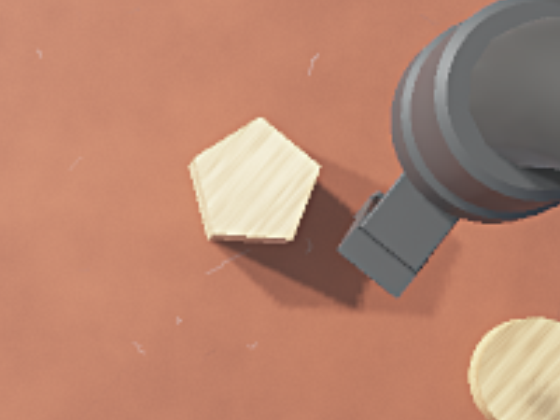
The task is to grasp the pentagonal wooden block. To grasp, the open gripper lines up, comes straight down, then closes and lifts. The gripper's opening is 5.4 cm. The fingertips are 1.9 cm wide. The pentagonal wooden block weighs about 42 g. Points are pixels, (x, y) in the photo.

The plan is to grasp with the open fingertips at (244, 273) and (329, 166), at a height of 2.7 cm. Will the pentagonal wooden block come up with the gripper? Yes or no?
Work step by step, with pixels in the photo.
Way in: clear.
The fingers overlap it by 1.7 cm from their tips.
Width at the pads: 3.8 cm
Once gripped, the pads press on it about 20° from head-on.
Weight: about 42 g
Center of mass: (252, 186), 1.7 cm horizontally from the middle of where it's gripped
The pads can hold that.
Answer: Yes
